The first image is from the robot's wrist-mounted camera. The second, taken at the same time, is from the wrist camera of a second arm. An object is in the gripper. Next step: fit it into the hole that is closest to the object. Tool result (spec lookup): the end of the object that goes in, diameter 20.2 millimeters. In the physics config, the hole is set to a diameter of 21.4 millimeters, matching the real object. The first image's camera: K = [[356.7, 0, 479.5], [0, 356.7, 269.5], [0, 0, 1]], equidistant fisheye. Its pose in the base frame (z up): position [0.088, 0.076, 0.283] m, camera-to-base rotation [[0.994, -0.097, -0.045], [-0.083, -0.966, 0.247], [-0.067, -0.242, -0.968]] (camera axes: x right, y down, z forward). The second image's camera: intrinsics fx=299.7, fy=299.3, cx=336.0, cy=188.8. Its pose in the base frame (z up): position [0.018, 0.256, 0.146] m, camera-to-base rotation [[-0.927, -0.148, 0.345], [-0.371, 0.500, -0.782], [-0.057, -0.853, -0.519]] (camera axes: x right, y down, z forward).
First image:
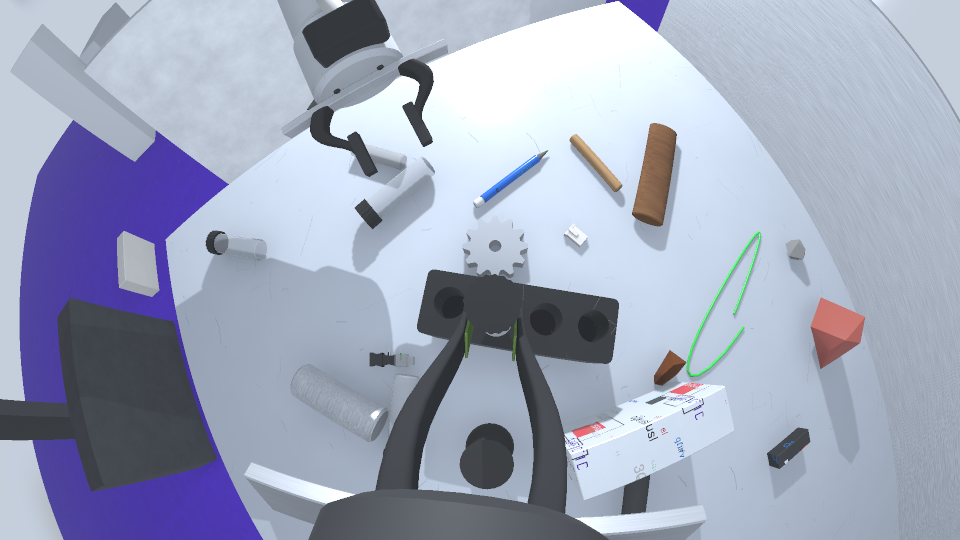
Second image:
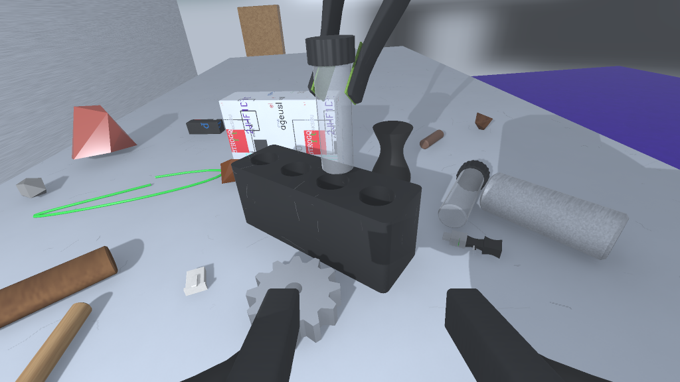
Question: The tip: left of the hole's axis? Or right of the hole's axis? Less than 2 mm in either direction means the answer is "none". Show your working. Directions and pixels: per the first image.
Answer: Tip at (496, 320), hole at (497, 311)
Gap along the axis ≈ 6.2 mm
Pushed straight in, it lands at (496, 321)
Its miss has a component of 1.2 px left
Scale that way ≈ 1.54 px/mm
Offset = 1.2 / 1.54 = 0.8 mm
So: none
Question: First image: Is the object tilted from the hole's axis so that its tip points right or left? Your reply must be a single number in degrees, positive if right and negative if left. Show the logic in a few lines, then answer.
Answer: Tip at (496, 320)
50 mm back along its center line: (494, 310)
If it were straight, that would be at (494, 310)
The difference has a component of 0.0 px right
At about 2.03 px/mm, that's 0.0 / 2.03 = 0.0 mm
Its rear end leans asin(0.0 / 50) = 0° that way
So: 0
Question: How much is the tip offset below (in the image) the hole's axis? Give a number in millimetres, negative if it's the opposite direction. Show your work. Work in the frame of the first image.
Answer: Tip at (496, 320), hole at (497, 311)
Gap along the axis ≈ 6.2 mm
Pushed straight in, it lands at (496, 321)
Its miss has a component of 10.6 px down in the image
Scale that way ≈ 1.53 px/mm
Offset = 10.6 / 1.53 = 6.9 mm
So: +6.9
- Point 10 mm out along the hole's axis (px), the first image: (497, 308)
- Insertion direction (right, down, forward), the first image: [0.07, 0.24, 0.97]
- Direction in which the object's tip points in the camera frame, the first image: [0.07, 0.24, 0.97]
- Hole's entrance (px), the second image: (332, 180)
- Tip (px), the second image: (337, 167)
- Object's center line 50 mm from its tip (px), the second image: (333, 86)
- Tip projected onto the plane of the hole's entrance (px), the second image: (338, 176)
